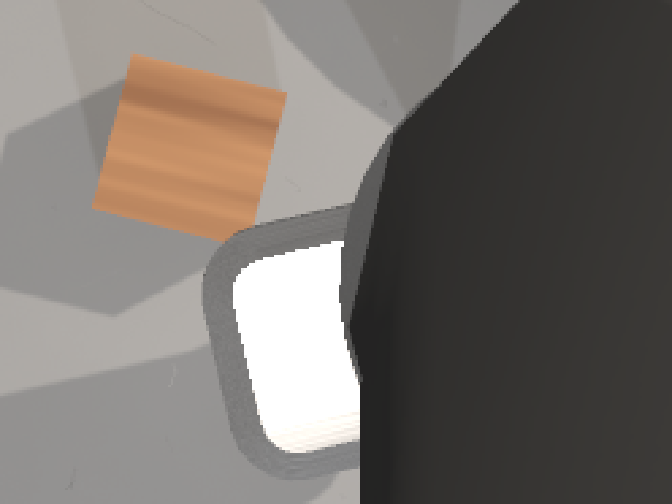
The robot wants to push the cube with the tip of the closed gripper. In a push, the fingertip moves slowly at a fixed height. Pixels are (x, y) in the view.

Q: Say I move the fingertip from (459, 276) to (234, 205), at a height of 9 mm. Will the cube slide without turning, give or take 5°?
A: No
